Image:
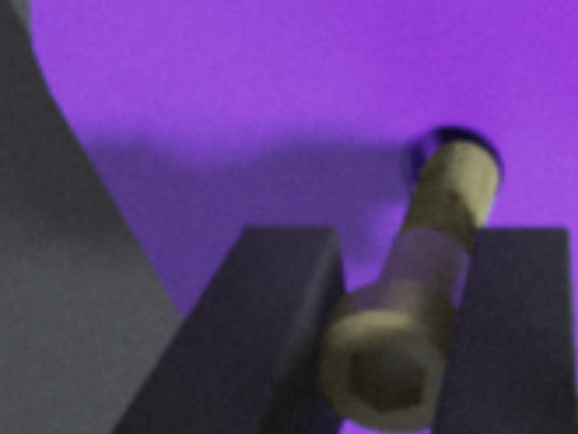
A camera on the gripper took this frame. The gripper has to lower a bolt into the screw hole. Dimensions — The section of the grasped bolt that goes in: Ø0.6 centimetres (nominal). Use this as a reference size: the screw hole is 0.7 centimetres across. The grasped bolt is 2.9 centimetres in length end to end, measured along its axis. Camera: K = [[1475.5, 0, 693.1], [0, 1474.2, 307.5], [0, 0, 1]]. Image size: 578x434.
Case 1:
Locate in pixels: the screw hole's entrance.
[452, 169]
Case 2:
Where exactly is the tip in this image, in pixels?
[462, 174]
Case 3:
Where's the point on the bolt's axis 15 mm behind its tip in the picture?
[427, 270]
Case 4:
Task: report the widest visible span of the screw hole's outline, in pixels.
89 px
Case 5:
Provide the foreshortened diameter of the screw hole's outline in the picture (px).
77 px
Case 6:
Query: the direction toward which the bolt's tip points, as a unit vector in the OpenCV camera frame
[0.03, -0.52, 0.85]
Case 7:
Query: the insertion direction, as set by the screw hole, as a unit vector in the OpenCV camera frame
[0.00, -0.53, 0.85]
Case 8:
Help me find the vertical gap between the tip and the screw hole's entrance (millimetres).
1.6 mm
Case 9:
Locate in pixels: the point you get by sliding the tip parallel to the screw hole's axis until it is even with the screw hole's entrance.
[464, 165]
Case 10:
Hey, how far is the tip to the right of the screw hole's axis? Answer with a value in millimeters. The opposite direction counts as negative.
0.9
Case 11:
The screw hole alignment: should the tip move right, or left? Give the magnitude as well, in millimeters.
left, 0.9 mm
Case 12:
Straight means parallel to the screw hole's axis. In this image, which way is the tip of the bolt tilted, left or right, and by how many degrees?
Right, 1.9 degrees
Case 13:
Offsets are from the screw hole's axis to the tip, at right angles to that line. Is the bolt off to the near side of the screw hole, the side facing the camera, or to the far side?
near
